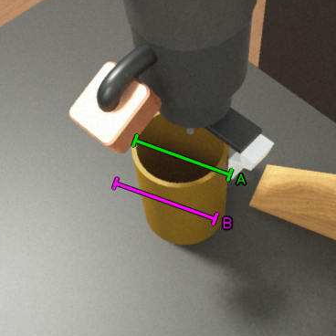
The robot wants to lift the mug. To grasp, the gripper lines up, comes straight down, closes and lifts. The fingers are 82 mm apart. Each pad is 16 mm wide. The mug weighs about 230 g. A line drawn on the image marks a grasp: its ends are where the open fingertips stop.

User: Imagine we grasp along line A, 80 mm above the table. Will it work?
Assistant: Yes
